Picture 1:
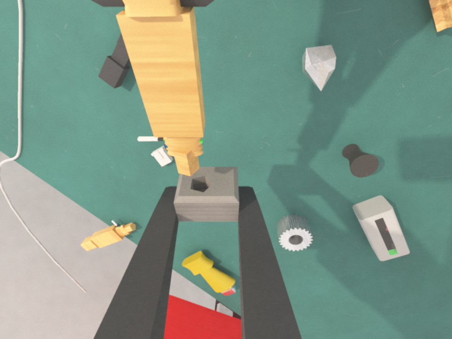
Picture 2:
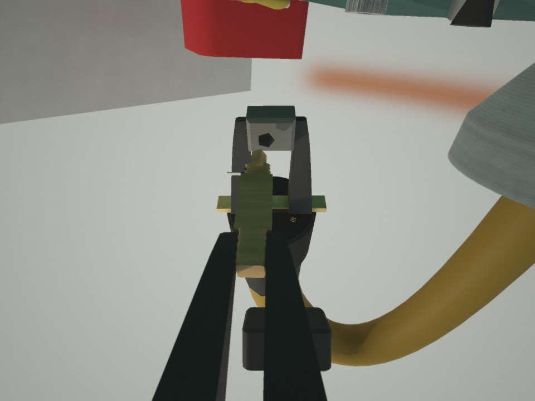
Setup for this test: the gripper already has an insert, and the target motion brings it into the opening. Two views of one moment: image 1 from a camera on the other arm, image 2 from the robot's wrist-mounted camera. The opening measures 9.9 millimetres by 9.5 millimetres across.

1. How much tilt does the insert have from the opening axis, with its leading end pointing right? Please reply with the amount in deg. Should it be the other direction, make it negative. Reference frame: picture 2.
1

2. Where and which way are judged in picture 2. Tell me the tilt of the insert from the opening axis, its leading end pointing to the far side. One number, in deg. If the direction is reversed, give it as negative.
-3

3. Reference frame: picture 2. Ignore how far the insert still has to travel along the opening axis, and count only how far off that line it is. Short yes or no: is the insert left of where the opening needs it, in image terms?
Yes

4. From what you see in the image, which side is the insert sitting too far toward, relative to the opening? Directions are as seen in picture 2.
The left
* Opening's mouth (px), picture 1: [200, 183]
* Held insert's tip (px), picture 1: [188, 168]
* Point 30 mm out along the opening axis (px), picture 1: [194, 125]
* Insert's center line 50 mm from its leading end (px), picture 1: [159, 23]
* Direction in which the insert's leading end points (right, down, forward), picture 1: [0.01, 0.69, 0.73]
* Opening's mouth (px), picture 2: [265, 140]
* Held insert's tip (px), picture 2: [258, 154]
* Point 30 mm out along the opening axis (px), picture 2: [265, 174]
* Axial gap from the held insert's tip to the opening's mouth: 11.0 mm
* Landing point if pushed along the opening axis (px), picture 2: [259, 143]
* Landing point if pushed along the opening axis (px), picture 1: [191, 187]
